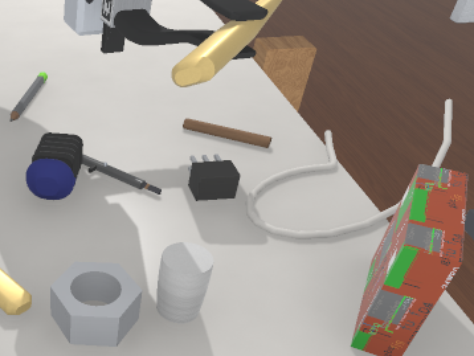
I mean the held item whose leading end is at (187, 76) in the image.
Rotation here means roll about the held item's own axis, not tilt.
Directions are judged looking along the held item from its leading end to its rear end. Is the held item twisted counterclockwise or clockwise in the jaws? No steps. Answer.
Counterclockwise
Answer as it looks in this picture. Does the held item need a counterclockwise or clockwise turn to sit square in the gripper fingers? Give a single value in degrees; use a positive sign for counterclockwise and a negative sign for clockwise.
-28.9
